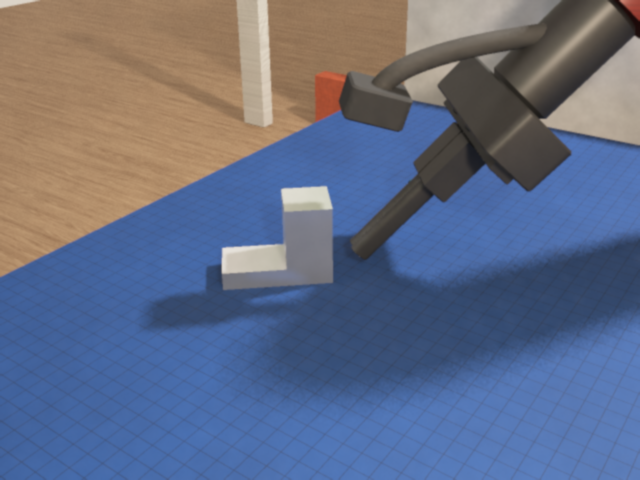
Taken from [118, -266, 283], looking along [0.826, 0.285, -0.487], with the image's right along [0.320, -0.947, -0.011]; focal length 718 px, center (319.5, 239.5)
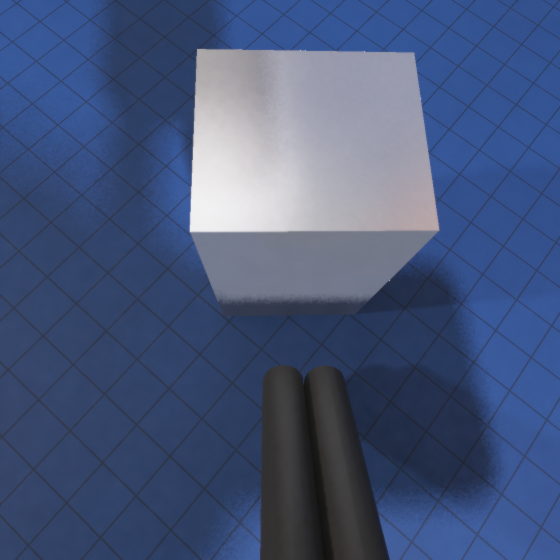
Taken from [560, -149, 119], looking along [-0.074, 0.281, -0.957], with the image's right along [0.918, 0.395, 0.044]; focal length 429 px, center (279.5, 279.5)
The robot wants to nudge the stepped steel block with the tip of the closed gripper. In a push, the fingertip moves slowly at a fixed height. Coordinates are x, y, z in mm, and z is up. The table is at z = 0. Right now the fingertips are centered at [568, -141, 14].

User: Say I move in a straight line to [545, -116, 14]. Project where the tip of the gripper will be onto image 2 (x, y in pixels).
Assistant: [257, 263]

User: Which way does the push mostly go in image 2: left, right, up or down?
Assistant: up

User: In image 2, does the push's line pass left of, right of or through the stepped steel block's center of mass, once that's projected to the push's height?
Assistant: Left of it

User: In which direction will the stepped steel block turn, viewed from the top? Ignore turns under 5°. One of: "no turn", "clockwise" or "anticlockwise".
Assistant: clockwise
